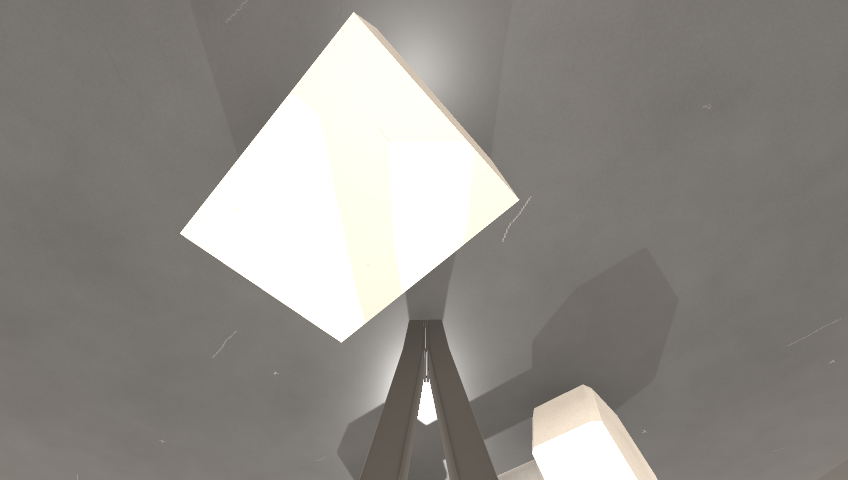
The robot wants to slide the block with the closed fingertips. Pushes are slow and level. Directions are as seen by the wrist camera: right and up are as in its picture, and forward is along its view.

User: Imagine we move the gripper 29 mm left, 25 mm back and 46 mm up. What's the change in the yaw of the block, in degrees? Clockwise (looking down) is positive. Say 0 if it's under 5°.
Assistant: 30

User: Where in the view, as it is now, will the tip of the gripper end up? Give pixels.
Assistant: [351, 234]

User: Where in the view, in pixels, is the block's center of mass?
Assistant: [358, 191]

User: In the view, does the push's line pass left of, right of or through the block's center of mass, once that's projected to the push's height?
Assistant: Left of it
